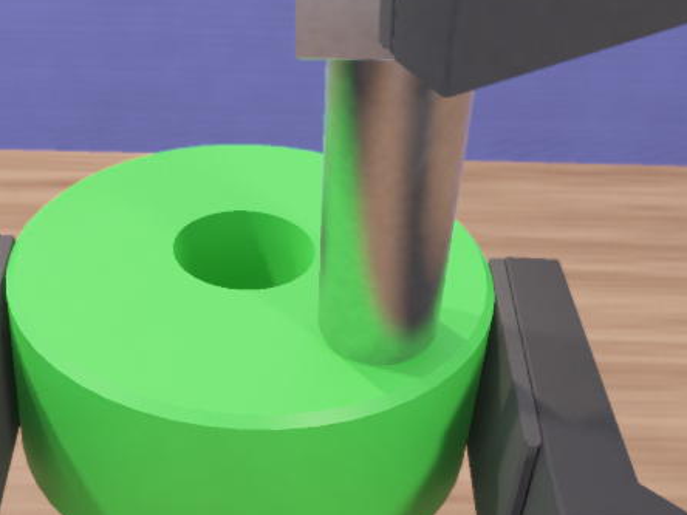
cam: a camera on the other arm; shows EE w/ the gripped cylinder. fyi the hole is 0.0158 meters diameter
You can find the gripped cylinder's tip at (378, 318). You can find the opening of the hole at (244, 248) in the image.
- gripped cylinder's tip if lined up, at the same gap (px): (244, 236)

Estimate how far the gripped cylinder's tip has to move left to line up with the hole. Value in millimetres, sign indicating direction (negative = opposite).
14.7

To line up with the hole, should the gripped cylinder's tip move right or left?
left
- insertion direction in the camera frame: [-0.04, 0.76, 0.64]
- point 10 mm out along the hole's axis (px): (247, 169)

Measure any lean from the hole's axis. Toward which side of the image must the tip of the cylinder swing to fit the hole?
Left

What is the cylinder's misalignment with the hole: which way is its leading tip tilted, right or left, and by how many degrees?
Right, 2 degrees
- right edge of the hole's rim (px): (315, 254)
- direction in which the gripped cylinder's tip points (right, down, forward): [0.02, 0.60, 0.80]
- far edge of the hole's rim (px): (250, 211)
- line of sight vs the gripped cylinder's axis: 41 degrees
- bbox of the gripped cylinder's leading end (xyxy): [318, 273, 438, 365]

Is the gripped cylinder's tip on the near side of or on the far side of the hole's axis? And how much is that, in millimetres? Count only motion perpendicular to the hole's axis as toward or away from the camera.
13.0 mm to the near side

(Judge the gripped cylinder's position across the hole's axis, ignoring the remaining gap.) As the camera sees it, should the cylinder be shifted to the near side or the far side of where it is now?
the far side
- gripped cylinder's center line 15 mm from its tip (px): (387, 212)
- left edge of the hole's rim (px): (173, 243)
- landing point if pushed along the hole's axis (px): (376, 330)

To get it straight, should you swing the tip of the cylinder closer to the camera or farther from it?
closer

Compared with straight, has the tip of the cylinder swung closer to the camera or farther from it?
farther
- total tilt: 13 degrees
